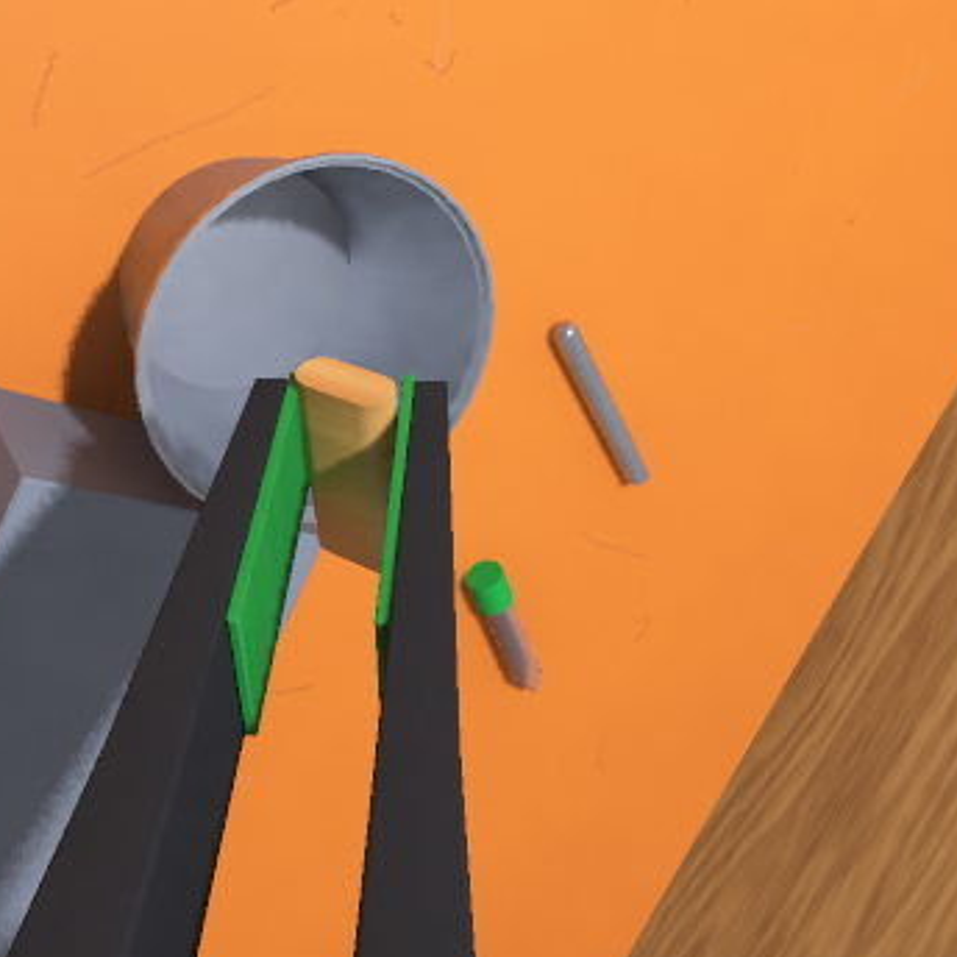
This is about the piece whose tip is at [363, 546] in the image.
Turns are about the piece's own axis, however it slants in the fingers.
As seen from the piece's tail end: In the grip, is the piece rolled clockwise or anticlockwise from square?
clockwise
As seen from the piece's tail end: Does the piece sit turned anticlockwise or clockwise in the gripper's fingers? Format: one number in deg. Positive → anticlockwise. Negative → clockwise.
-29
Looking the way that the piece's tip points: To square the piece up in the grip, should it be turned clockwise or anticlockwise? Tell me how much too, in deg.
29° anticlockwise
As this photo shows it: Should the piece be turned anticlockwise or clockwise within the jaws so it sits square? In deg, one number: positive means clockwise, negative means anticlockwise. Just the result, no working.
-29
